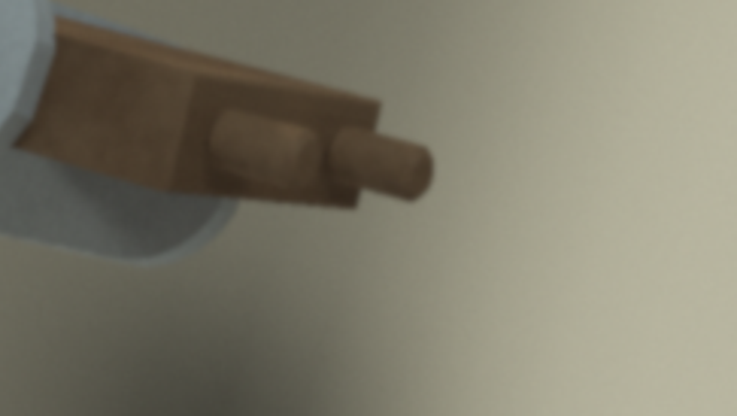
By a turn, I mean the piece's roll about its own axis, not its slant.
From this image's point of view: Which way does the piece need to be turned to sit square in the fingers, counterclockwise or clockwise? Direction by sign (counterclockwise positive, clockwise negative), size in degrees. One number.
-10
